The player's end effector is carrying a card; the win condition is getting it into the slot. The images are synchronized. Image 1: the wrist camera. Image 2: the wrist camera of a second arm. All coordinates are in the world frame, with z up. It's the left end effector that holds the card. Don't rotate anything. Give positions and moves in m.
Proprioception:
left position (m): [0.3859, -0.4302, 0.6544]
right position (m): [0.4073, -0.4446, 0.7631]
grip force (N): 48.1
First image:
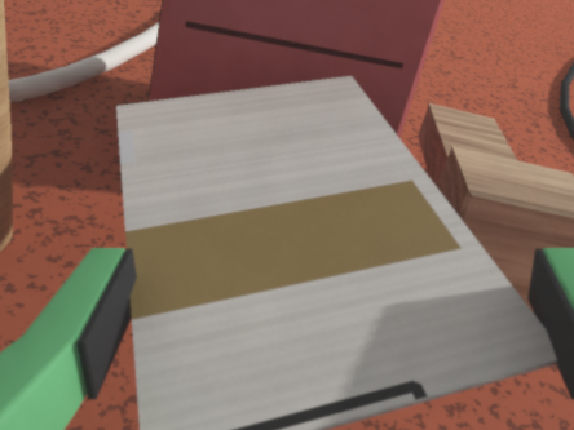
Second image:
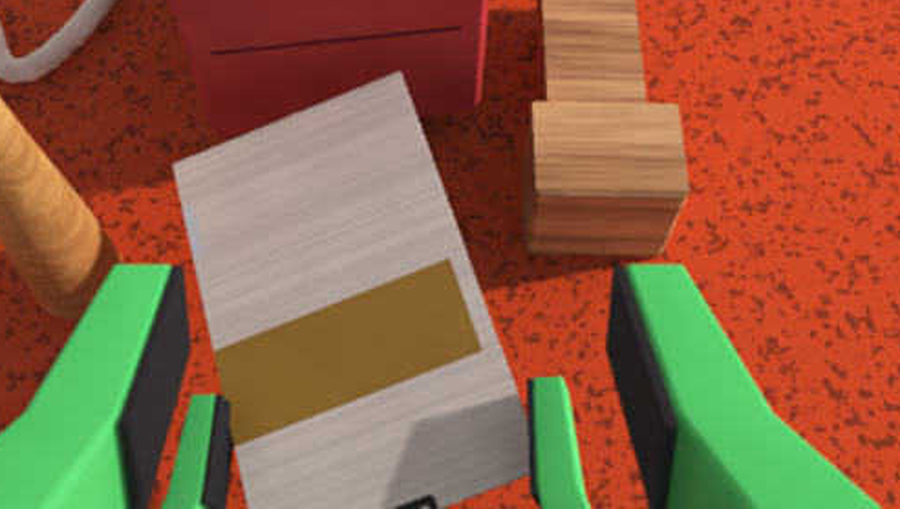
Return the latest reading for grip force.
48.1 N
